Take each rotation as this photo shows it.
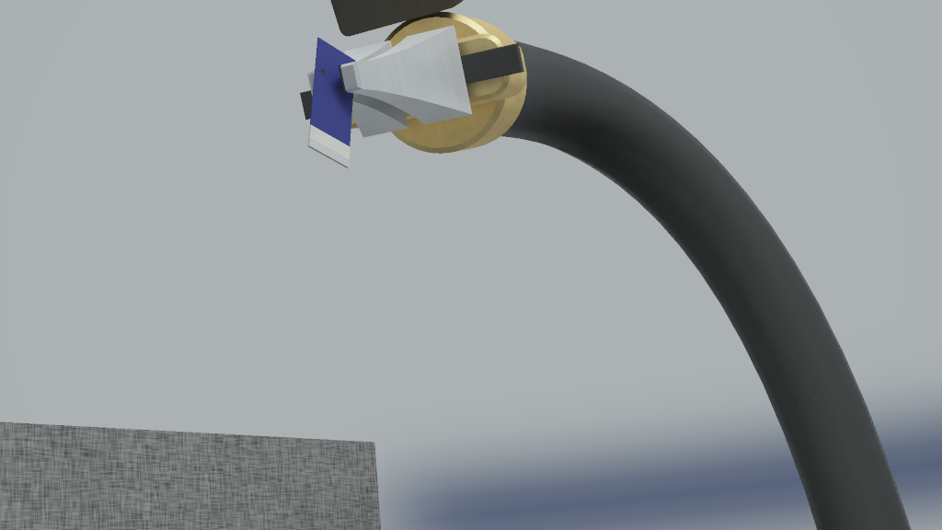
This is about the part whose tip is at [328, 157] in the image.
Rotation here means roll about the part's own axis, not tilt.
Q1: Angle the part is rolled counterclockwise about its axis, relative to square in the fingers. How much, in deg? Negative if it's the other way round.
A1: 28
